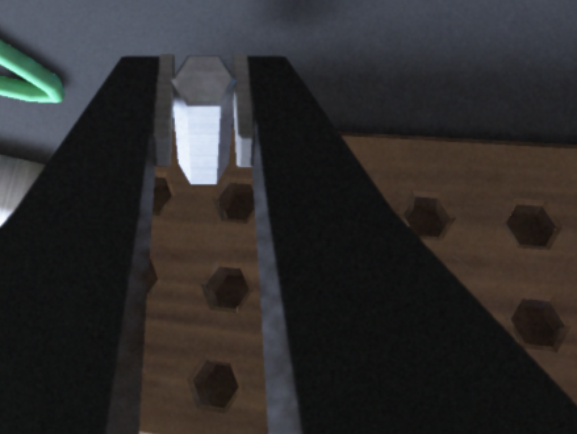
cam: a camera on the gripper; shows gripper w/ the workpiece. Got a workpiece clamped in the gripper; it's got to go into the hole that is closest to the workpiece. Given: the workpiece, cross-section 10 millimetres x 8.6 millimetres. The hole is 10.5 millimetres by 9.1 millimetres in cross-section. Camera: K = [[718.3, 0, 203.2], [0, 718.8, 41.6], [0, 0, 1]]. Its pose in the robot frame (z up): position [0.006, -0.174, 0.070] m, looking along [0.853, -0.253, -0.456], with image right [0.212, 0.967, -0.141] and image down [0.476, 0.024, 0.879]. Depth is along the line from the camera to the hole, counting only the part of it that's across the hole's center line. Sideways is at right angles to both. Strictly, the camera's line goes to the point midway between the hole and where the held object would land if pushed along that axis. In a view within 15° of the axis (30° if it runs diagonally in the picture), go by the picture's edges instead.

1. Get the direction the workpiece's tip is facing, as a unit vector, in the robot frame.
[0.98, -0.21, 0.01]
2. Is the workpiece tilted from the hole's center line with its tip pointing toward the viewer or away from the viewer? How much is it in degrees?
Away, 7.2°
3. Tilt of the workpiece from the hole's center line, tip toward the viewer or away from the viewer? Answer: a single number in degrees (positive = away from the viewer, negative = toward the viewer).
7.2
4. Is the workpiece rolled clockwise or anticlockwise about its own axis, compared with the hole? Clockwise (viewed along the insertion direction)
Anticlockwise
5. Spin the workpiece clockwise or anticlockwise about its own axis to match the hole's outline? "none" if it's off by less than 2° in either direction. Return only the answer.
Clockwise
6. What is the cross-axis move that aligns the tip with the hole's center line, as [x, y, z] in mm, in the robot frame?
[0.0, -0.1, -3.6]
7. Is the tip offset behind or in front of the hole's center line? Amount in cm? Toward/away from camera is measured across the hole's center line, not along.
In front, 0.3 cm
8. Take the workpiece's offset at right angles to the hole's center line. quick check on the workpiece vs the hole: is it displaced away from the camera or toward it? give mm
toward the camera, 3 mm
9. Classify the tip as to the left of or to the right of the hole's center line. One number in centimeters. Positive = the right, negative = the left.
-0.2
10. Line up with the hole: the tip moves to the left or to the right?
Right
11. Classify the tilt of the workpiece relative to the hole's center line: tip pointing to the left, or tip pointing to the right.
Left
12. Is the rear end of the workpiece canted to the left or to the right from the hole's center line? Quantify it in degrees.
Right, 10.0°
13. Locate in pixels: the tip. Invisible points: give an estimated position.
(203, 164)
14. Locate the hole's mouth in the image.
(237, 199)
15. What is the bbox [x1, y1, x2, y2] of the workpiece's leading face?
[183, 146, 223, 182]
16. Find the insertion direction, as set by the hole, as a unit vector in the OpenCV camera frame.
[0.21, 0.48, 0.85]
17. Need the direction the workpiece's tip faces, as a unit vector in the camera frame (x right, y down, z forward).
[0.00, 0.47, 0.88]
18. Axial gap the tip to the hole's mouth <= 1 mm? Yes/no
No
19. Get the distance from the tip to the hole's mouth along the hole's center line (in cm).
3.7 cm
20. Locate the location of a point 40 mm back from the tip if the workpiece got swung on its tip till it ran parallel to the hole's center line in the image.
(148, 77)
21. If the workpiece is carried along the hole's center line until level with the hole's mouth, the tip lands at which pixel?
(235, 214)
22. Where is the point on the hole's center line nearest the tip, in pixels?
(205, 146)
